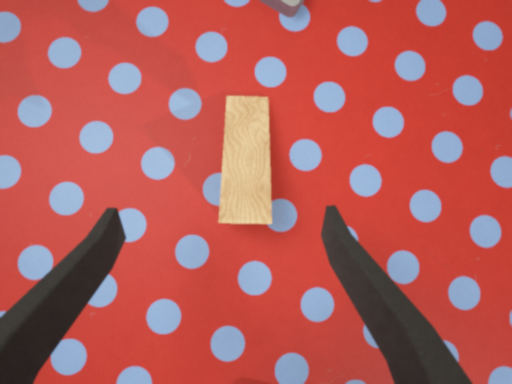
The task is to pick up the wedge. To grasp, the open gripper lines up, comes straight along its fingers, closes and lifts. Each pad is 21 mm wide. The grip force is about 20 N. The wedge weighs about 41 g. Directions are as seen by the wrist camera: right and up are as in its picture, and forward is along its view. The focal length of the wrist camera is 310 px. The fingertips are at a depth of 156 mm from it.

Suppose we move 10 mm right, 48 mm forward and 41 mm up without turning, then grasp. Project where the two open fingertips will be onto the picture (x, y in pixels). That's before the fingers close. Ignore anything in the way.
(169, 153) and (322, 153)

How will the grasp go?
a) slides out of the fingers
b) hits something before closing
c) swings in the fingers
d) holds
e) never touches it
d

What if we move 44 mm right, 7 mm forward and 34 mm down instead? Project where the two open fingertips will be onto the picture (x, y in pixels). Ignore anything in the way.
(213, 287) and (403, 284)

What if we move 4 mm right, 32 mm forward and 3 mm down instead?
(150, 222) and (317, 220)

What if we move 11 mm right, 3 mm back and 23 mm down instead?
(142, 272) and (346, 268)

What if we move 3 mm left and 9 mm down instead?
(116, 241) and (317, 238)
